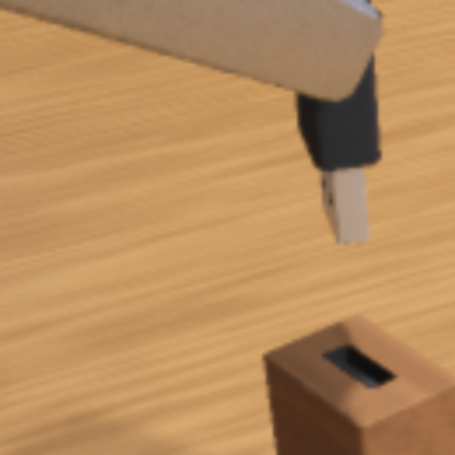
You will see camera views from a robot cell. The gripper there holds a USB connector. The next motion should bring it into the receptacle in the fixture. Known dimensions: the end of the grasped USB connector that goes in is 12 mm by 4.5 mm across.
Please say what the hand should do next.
Roll the USB connector 24.1 degrees counterclockwise, as seen from its back end. Move the USB connector 11.0 mm toward the camera. Then guide it straight in.
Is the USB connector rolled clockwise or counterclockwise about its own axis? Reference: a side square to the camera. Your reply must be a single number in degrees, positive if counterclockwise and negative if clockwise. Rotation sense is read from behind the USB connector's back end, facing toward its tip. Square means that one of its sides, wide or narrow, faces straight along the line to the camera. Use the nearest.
8.7
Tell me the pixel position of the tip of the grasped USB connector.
(346, 225)
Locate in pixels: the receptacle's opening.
(359, 366)
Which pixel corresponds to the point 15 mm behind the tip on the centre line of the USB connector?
(337, 126)
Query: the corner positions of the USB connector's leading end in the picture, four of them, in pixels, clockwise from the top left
(322, 209), (353, 205), (370, 242), (338, 246)
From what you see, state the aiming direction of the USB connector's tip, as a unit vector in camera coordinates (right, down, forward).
[0.00, 0.82, 0.58]
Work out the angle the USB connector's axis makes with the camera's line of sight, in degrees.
63.4 degrees
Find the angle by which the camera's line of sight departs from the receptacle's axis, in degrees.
58.0 degrees
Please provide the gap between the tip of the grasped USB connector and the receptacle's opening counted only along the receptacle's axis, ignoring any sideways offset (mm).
16.8 mm
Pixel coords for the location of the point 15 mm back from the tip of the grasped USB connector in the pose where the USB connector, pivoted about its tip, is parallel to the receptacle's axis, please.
(336, 127)
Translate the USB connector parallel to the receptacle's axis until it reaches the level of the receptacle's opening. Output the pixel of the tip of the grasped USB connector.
(355, 326)
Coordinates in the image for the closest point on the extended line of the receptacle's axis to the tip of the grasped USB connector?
(349, 262)
